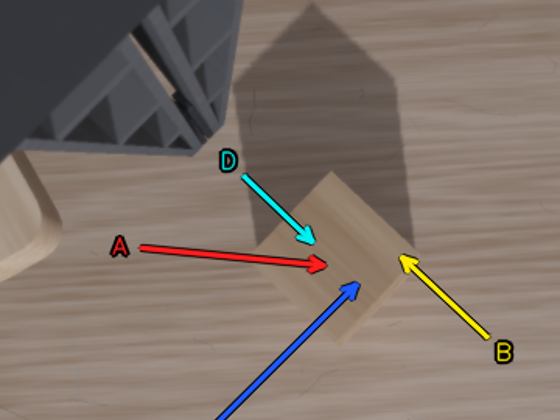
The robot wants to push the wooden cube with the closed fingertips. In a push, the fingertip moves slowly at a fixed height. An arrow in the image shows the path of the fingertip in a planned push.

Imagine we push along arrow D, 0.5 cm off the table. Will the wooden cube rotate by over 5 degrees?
No.
